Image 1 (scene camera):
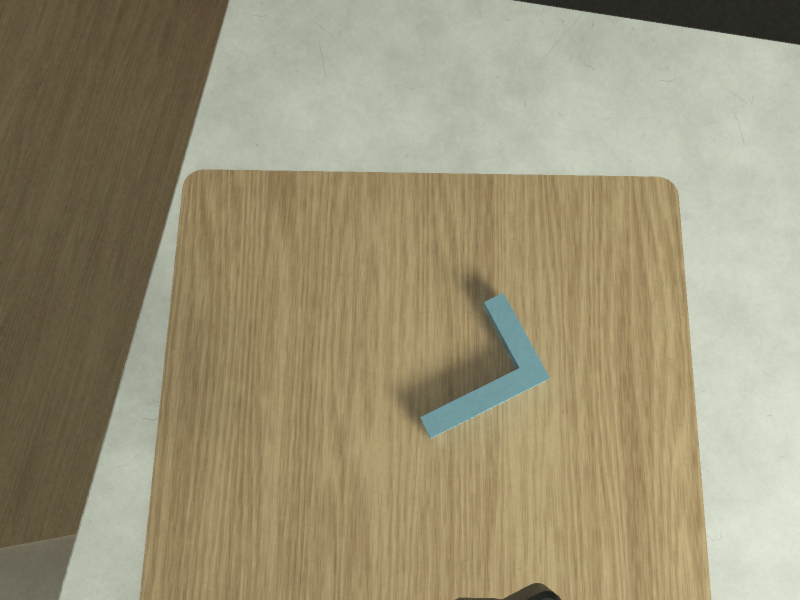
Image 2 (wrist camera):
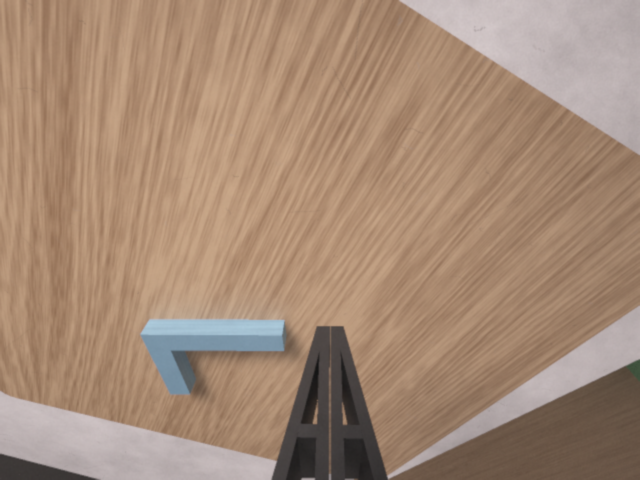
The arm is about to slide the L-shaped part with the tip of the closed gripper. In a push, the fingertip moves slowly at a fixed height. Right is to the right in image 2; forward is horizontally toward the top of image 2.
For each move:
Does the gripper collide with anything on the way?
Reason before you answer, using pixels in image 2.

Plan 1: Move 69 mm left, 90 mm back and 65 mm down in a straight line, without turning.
Path of the gripper's tip: (330, 343) to (217, 349)
Height above the table: 100 mm to 35 mm
Nothing is in the way.
Answer: No
